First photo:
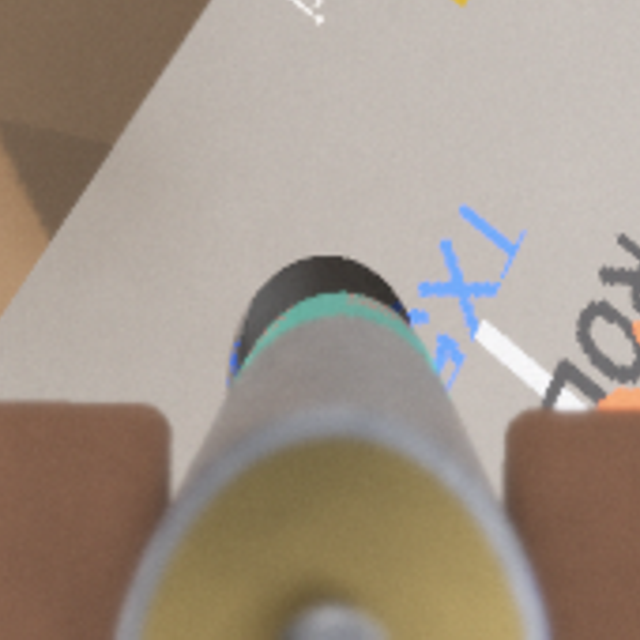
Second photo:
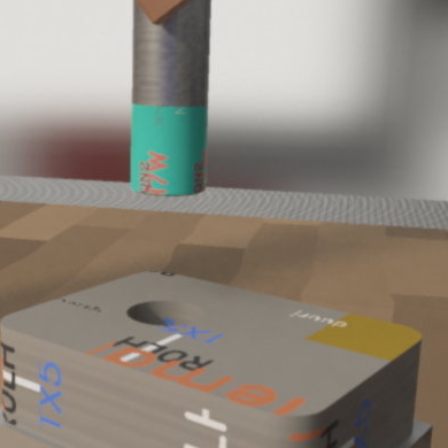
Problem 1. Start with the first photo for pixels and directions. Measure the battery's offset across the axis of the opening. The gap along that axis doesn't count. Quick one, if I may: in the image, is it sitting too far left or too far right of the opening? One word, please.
right

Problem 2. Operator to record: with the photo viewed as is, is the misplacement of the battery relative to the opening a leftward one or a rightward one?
Rightward
